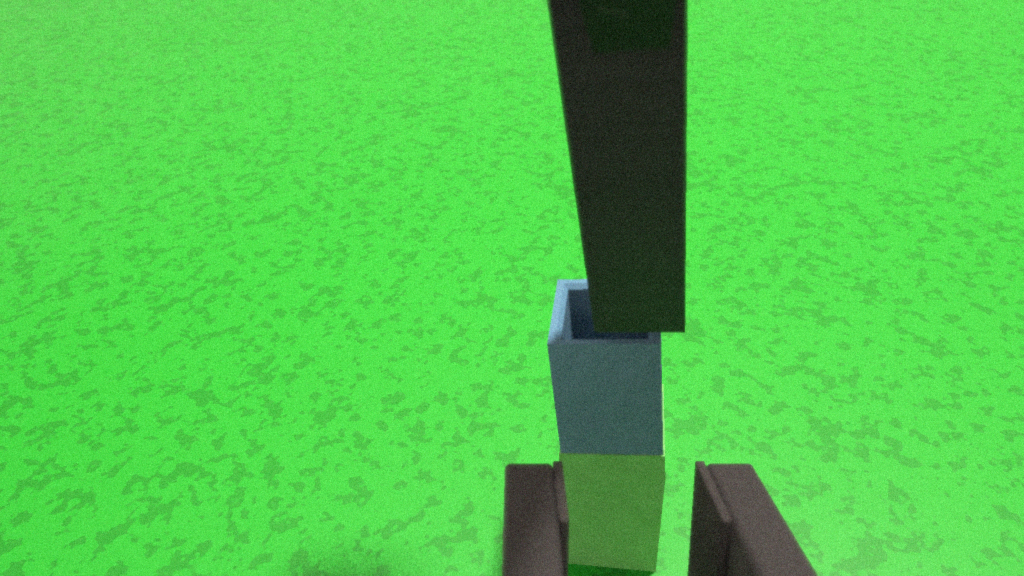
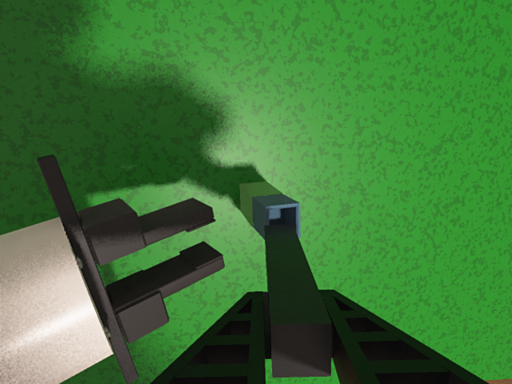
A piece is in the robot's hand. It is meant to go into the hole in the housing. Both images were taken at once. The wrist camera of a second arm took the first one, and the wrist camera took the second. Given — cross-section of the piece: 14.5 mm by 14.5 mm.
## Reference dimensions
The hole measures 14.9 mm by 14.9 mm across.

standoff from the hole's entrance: 6.0 mm
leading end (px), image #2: [279, 238]
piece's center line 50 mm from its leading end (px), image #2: [288, 285]
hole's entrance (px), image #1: [606, 309]
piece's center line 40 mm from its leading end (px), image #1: [627, 104]

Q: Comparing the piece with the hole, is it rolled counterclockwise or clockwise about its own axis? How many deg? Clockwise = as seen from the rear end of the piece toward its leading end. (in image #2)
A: clockwise, 0.6°
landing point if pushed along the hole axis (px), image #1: [640, 325]

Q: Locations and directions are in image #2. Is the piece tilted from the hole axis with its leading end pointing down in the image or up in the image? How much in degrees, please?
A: up, 0.3°
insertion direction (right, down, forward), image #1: [0.12, 0.81, 0.57]
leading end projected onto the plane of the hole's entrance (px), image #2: [275, 234]

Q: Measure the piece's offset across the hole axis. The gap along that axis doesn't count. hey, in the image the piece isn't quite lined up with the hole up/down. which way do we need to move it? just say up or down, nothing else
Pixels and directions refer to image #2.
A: up

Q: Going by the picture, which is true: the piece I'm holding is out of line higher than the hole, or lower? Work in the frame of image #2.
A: lower
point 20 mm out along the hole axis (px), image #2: [298, 233]
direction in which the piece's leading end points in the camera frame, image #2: [0.02, -0.19, 0.98]

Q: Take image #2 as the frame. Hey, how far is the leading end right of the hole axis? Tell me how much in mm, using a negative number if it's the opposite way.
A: -4.3

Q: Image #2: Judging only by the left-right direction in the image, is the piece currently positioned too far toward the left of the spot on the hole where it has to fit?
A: Yes
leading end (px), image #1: [639, 297]
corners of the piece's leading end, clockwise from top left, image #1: [598, 265], [683, 263], [685, 332], [594, 332]
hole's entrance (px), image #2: [283, 222]
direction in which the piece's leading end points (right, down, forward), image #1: [0.16, 0.63, 0.76]
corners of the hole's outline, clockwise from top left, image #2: [269, 210], [296, 207], [297, 234], [270, 237]
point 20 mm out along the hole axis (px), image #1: [599, 211]

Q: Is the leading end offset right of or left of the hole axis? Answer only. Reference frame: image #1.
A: right

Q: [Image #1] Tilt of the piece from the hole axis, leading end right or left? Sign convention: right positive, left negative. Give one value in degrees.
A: +1.4

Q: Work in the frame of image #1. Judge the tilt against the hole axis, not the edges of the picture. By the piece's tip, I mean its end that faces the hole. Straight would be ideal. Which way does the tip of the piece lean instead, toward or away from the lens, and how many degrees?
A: Away from the lens, 15.4°
